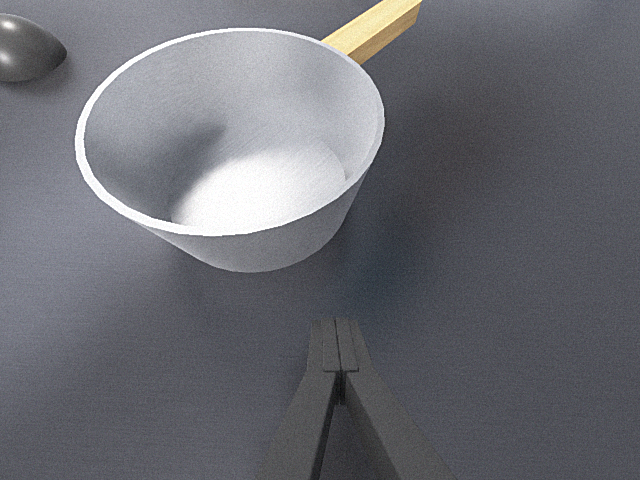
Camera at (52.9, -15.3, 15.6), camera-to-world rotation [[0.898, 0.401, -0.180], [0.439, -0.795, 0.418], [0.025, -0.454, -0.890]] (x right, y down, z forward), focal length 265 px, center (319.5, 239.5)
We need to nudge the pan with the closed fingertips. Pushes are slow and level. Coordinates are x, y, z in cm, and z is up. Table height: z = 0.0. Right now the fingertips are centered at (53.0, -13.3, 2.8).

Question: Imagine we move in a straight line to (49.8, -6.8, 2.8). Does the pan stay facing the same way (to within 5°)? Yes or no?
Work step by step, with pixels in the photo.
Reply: The push goes from (334, 332) to (330, 201).
In the photo, it goes mostly up.
The center of mass is at (259, 157). Projected to the push's height, it's at (258, 153).
The push's line passes right of the center of mass.
Pushing up, right of the center of mass, turns it counterclockwise.
Answer: No

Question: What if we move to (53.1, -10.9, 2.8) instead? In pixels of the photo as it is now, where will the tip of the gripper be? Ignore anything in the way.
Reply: (357, 288)

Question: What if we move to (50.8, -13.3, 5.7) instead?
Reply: (288, 295)
